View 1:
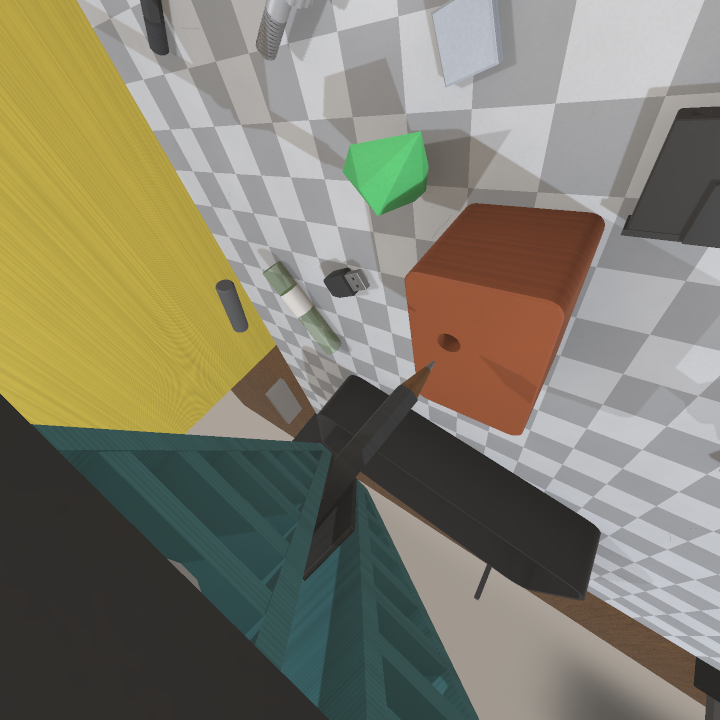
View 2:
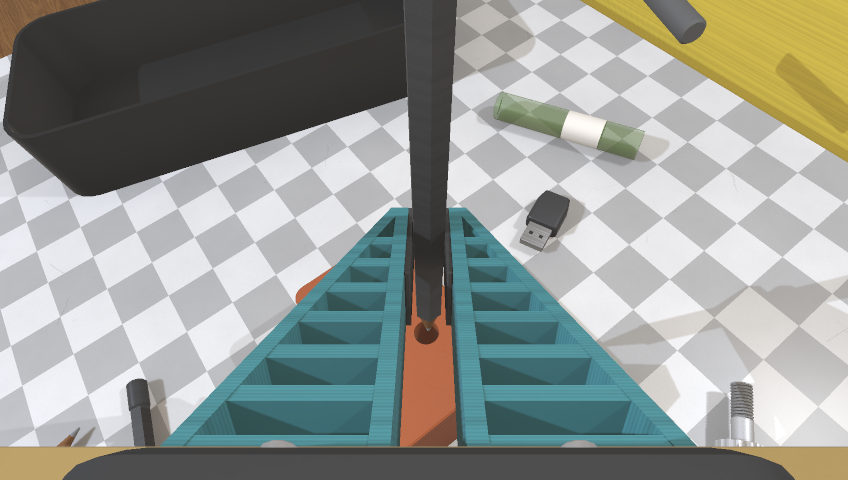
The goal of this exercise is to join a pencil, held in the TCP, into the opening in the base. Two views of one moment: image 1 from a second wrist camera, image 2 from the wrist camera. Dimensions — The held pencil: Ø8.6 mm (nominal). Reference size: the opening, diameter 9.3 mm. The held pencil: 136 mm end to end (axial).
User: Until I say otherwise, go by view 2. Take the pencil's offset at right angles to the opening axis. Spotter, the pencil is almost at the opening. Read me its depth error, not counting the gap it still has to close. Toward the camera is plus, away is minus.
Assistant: +4.7 mm
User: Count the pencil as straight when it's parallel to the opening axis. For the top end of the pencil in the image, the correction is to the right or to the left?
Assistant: left
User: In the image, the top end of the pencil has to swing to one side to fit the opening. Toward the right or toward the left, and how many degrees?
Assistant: Toward the left, 5°
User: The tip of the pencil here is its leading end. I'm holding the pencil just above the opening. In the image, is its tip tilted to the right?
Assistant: No
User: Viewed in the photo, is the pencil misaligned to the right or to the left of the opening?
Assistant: Right
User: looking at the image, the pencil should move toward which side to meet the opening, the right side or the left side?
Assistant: the left side
